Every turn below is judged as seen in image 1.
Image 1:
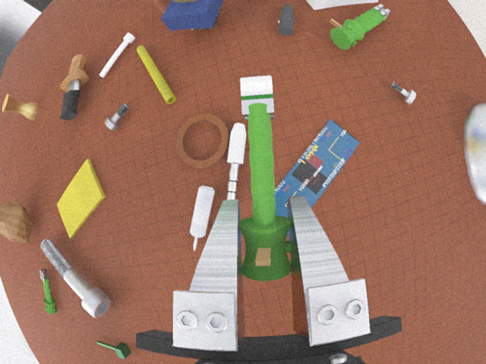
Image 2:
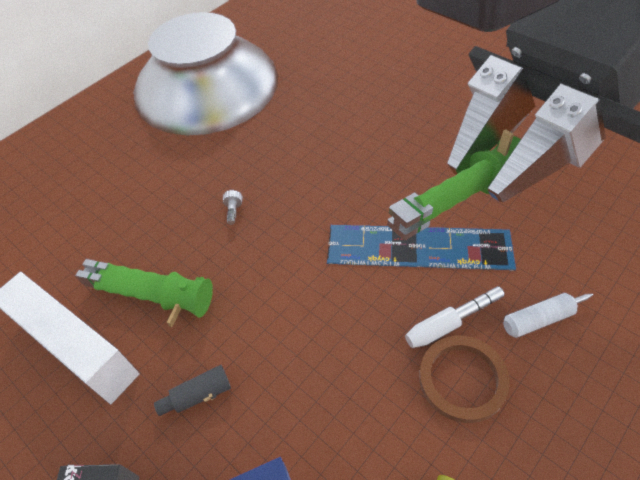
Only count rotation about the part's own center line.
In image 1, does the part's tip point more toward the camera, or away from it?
Away

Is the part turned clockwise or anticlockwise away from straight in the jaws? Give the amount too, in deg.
Anticlockwise, 5 deg
